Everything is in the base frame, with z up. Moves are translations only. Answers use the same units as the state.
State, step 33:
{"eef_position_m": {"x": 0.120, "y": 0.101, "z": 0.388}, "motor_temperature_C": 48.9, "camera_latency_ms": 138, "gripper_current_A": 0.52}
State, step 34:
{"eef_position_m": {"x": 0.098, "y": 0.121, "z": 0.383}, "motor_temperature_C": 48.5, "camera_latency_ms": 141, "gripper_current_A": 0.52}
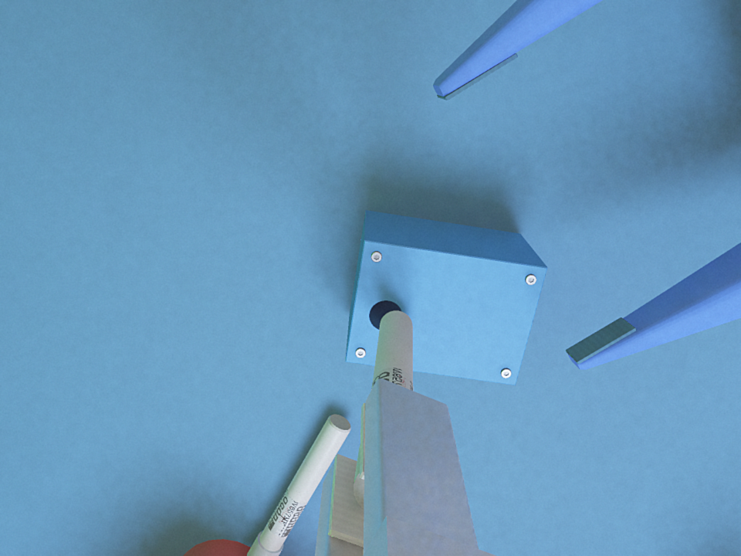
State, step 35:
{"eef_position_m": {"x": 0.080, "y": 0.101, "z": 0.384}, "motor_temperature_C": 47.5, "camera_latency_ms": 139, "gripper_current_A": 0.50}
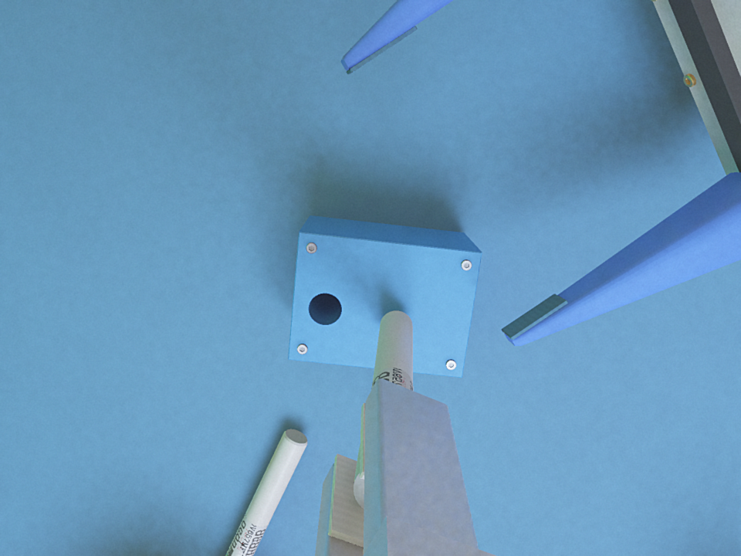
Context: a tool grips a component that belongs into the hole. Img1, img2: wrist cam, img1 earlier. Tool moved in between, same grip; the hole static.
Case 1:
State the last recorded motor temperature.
47.5 C
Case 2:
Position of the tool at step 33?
{"x": 0.120, "y": 0.101, "z": 0.388}
